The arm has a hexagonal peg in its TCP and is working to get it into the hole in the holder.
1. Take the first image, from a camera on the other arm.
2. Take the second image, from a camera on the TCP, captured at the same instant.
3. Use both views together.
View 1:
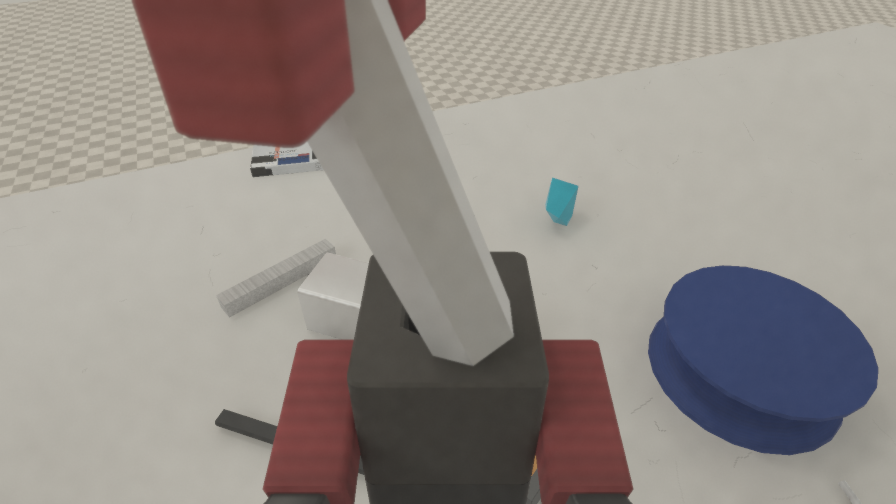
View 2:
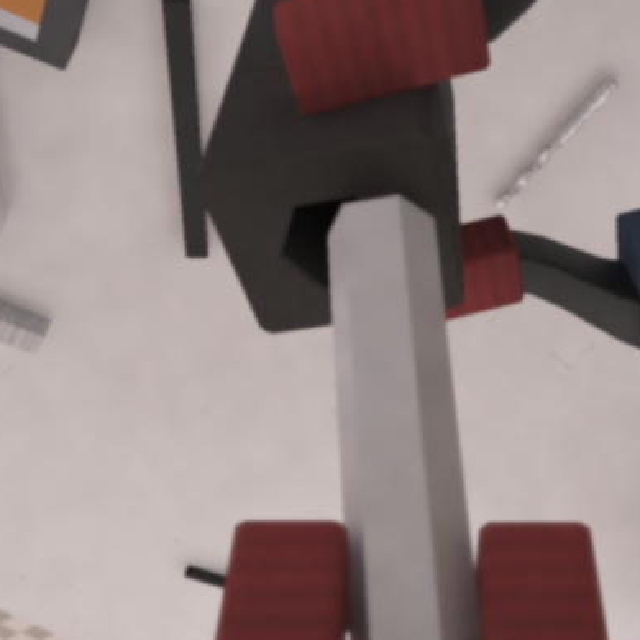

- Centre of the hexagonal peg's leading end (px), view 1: (471, 327)
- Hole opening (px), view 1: (447, 307)
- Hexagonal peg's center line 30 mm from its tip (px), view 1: (365, 111)
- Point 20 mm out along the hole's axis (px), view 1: (447, 176)
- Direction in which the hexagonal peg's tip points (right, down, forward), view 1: [0.34, 0.73, 0.59]
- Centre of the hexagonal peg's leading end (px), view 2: (380, 227)
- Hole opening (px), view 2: (337, 246)
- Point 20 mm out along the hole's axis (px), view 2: (323, 372)
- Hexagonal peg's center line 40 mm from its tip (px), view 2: (412, 602)
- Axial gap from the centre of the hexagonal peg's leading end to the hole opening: 2.0 mm
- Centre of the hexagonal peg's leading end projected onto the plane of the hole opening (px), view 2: (381, 216)
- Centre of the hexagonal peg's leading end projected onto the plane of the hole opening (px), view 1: (471, 339)
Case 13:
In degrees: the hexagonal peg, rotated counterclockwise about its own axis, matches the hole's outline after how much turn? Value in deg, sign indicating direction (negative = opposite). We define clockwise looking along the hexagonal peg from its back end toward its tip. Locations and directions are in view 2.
1
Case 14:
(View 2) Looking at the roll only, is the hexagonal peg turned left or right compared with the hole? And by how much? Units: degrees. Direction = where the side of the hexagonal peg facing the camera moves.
Right, 1 degree
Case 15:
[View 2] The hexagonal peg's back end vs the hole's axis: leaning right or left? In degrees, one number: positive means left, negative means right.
-7
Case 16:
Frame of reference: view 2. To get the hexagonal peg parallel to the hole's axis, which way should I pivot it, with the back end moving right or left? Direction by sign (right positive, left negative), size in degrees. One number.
-7
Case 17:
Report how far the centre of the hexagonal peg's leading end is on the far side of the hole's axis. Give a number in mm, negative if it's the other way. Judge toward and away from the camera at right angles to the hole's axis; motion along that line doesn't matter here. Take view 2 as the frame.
-4.6
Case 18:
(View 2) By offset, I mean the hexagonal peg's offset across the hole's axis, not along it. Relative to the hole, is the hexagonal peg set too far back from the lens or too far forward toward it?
Too far forward toward the lens, 4.6 mm.
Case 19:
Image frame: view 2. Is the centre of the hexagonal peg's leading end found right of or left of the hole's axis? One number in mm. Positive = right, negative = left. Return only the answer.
4.5
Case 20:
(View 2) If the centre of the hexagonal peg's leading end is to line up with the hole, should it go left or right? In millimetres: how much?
Left, 4.5 mm
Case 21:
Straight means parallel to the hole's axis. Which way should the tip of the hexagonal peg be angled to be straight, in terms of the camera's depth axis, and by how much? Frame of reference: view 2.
Away from the camera, 19°
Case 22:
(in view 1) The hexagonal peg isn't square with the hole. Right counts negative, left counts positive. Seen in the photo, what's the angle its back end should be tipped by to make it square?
-20°
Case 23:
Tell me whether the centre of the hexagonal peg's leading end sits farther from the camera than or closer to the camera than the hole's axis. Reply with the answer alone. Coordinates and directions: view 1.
Closer
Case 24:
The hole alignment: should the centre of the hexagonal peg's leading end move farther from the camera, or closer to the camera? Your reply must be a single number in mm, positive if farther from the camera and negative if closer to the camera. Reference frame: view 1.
5.6
